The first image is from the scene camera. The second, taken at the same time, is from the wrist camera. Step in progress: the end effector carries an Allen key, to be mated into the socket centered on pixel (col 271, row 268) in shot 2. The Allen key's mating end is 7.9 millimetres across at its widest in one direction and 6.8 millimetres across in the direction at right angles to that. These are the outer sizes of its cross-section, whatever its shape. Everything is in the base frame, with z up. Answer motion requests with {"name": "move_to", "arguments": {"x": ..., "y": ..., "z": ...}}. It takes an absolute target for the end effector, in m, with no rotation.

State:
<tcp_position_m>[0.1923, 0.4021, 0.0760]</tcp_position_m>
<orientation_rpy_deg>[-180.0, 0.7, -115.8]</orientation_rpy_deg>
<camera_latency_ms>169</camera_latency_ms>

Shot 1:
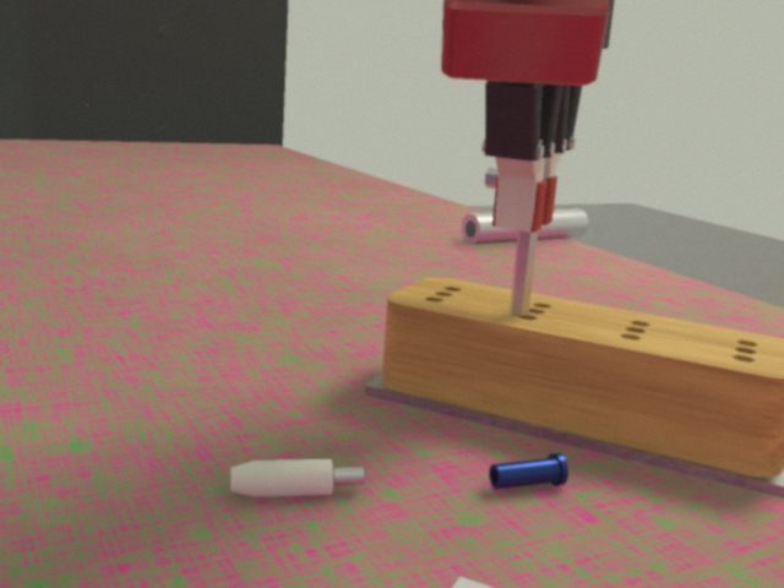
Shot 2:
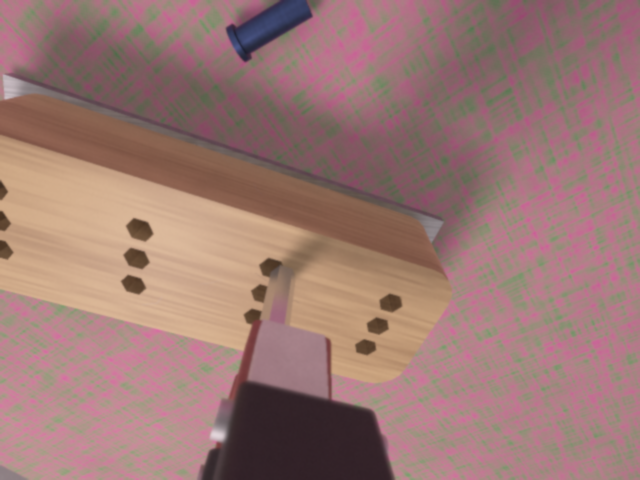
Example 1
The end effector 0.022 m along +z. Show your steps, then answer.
Now at [0.1923, 0.4021, 0.0760]
Move by [0.0000, 0.0000, 0.0220]
x: 0.1923 + 0.0000 = 0.1923
y: 0.4021 + 0.0000 = 0.4021
z: 0.0760 + 0.0220 = 0.0980
Answer: {"name": "move_to", "arguments": {"x": 0.1923, "y": 0.4021, "z": 0.0980}}

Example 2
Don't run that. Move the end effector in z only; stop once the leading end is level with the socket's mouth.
{"name": "move_to", "arguments": {"x": 0.1923, "y": 0.4021, "z": 0.0758}}
